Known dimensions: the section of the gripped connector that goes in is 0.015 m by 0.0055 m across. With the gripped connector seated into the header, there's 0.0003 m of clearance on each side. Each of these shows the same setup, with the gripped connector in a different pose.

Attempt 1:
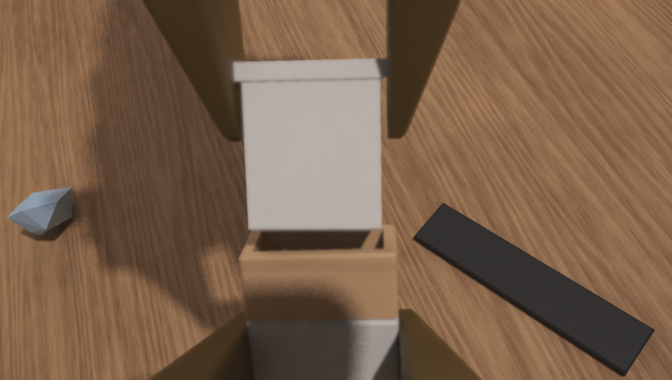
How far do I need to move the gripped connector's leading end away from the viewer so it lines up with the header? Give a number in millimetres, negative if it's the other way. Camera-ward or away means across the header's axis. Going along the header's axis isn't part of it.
3.0
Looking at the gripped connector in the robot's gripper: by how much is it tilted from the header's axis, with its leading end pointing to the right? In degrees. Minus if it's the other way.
-2
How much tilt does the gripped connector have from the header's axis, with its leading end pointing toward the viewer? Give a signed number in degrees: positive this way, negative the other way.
9
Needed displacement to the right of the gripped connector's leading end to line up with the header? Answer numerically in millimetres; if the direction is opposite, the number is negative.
0.2
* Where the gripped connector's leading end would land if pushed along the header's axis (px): (318, 249)
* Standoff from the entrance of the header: 3.1 mm

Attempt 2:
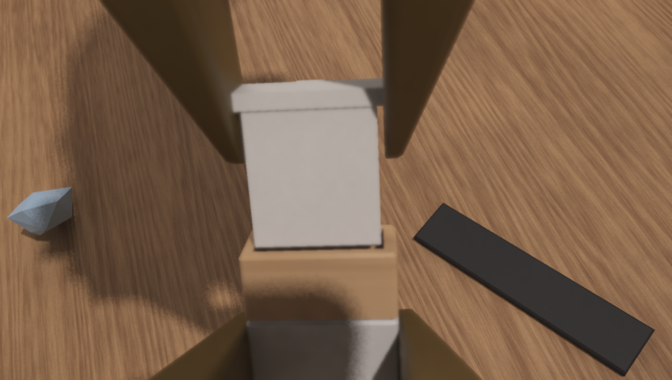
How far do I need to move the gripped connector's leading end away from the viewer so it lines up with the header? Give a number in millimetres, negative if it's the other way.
0.0
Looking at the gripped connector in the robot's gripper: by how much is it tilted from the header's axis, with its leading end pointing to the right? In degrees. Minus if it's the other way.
0
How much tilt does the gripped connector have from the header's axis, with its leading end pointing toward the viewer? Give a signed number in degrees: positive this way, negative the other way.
0
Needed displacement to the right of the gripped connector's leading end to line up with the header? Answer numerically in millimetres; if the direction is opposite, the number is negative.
0.0
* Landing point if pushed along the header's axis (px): (319, 239)
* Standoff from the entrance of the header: 0.1 mm

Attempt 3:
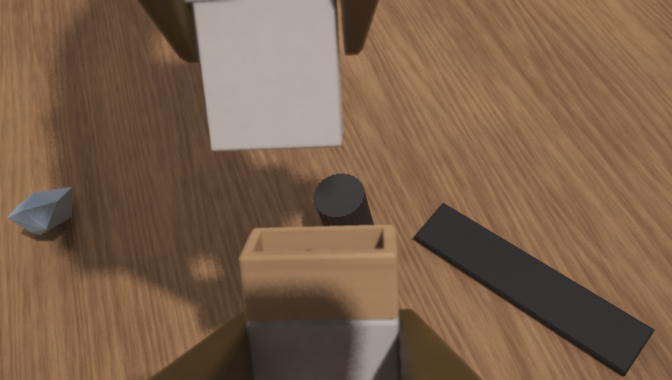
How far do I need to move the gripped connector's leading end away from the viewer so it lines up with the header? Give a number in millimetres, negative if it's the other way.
-2.0
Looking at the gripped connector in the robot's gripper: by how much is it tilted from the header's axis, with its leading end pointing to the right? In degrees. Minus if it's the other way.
0
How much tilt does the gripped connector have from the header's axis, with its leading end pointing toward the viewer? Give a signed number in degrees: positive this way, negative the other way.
0
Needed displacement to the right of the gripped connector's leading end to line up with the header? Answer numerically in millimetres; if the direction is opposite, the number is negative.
3.9
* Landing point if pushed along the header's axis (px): (287, 235)
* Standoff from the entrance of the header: 12.0 mm
